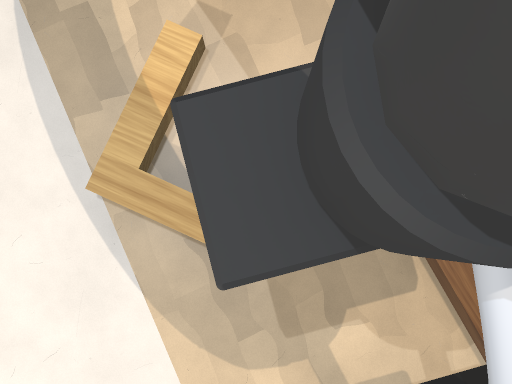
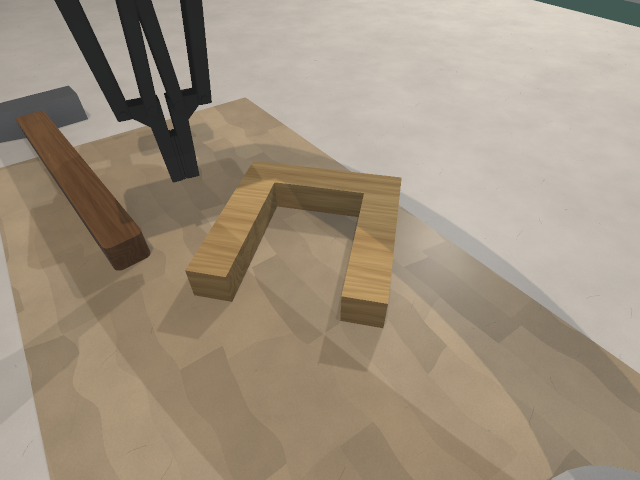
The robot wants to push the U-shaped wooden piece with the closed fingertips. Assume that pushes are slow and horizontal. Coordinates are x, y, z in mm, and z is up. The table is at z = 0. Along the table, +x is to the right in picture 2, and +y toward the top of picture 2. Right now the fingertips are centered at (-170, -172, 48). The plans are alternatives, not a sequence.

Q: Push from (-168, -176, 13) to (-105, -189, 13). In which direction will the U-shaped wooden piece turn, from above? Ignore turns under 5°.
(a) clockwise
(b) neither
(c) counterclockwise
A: c

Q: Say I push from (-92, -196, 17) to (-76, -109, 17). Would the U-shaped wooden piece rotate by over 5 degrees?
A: No.

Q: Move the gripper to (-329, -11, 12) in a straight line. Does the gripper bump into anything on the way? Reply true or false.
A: false

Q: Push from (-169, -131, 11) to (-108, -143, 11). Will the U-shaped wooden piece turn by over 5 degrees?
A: Yes.

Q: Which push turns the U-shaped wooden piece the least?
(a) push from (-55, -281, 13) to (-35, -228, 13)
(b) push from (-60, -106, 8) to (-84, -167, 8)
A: (b)

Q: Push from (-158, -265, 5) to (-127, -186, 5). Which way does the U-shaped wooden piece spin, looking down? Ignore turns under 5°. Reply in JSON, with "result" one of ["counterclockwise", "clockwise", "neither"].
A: {"result": "clockwise"}

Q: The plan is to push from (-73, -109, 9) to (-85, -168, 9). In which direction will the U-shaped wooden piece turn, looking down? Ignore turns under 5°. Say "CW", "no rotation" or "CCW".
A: no rotation

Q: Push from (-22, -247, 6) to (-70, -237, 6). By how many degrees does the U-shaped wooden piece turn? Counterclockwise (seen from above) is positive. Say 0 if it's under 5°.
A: -17

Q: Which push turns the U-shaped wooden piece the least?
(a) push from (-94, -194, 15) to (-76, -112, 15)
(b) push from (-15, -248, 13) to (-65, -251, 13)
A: (a)

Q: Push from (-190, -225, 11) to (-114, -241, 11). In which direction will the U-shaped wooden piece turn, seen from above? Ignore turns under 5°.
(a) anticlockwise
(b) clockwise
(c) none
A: a
